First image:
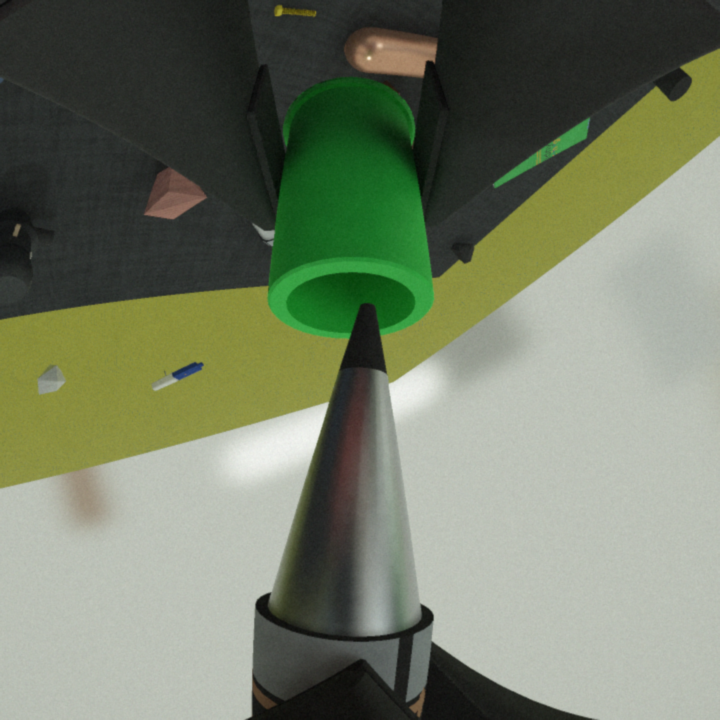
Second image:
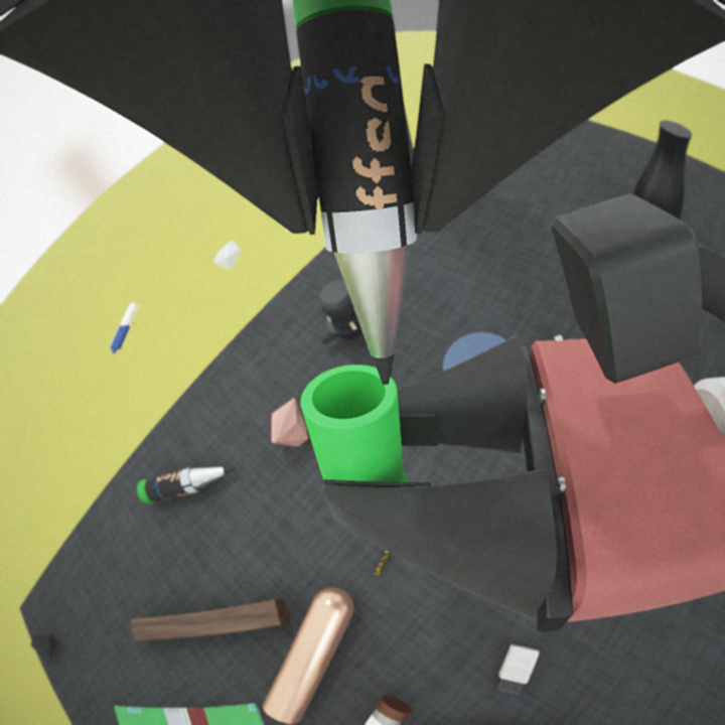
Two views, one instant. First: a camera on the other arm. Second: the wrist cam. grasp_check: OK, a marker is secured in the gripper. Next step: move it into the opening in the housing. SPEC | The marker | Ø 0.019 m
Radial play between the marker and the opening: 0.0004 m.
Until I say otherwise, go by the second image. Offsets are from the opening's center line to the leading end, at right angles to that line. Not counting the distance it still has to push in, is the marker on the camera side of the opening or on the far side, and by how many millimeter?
On the camera side, 5.0 mm.

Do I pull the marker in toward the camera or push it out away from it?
Push it out away from the camera, 5.0 mm.

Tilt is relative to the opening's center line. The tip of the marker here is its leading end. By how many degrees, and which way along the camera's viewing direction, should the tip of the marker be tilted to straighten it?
5.4° away from the camera

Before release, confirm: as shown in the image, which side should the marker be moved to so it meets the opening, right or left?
Left

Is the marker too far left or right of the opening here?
right

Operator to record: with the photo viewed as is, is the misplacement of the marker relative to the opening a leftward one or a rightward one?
Rightward
